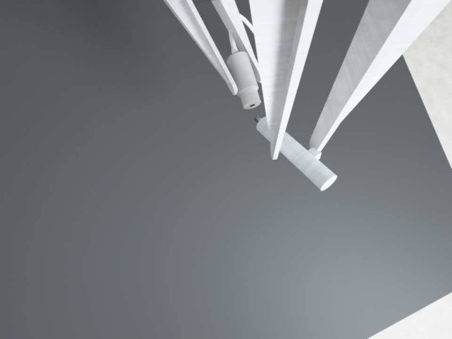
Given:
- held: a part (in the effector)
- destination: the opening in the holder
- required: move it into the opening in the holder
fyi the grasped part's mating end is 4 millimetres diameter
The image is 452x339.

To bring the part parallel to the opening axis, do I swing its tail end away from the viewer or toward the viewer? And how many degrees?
24° away

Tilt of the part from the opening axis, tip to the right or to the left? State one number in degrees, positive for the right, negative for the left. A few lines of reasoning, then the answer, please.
Tip at (256, 117)
50 mm back along its center line: (306, 163)
If it were straight, that would be at (278, 185)
The difference has a component of 31.9 px to the right
At about 1.6 px/mm, that's 31.9 / 1.6 = 19.9 mm
Its tail end leans asin(19.9 / 50) = 23° that way, so its tip points to the left
=> -23

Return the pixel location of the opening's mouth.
(252, 105)

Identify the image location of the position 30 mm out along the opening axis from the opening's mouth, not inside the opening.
(265, 145)

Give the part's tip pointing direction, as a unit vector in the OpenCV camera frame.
[-0.54, -0.66, 0.53]

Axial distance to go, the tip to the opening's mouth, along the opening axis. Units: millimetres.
9.3 mm

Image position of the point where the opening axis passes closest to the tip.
(256, 117)

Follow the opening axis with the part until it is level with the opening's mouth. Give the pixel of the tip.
(252, 105)
